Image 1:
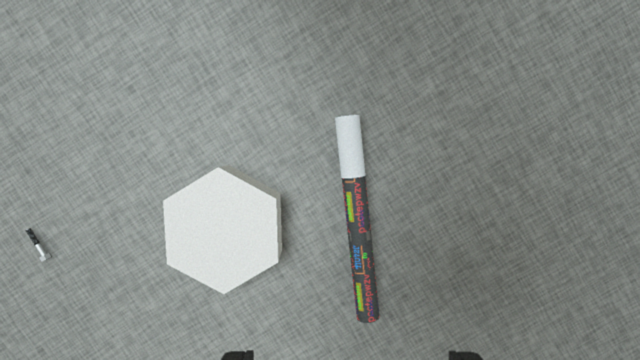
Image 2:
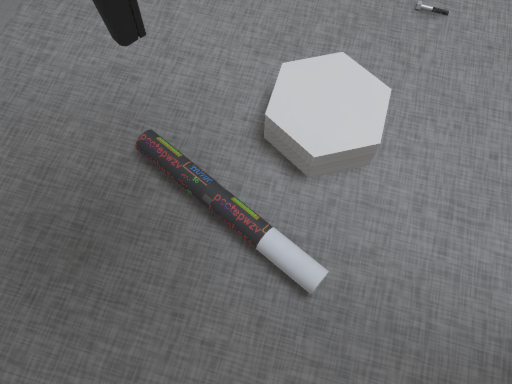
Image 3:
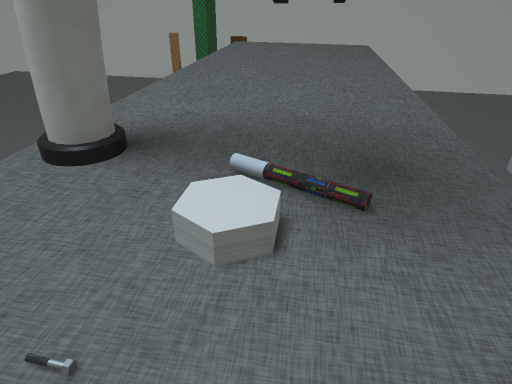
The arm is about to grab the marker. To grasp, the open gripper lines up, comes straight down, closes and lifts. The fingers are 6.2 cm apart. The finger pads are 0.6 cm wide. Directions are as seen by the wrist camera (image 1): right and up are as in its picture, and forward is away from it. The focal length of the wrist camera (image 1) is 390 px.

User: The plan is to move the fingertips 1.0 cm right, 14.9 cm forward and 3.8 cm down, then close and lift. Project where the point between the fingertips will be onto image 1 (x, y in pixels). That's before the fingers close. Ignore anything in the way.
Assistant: [348, 314]

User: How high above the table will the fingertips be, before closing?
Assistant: 0.7 cm

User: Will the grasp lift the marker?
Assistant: Yes.
